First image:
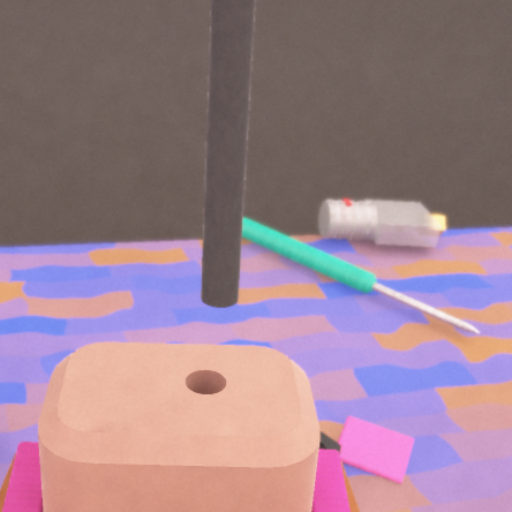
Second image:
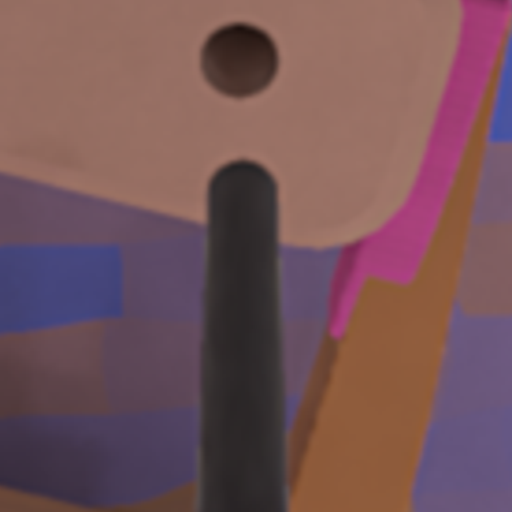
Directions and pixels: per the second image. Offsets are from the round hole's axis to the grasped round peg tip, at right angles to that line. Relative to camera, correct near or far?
Near
